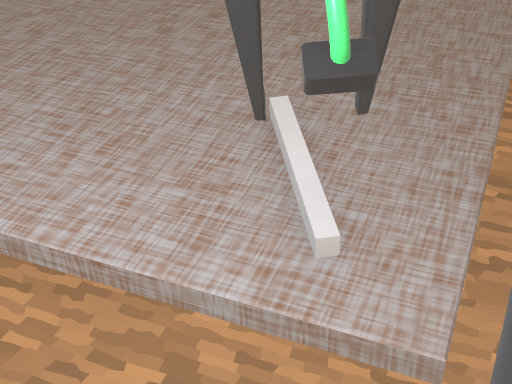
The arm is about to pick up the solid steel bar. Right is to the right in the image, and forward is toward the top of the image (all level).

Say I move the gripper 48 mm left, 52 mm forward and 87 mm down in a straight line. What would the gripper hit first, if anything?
The table
